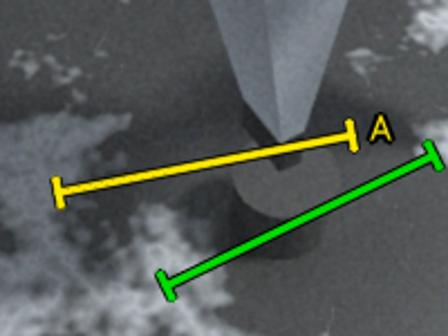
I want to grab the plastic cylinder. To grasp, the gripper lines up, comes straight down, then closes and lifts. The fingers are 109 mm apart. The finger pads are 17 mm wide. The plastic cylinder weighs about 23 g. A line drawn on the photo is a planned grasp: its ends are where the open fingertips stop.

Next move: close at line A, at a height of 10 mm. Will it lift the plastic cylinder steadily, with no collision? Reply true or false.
false
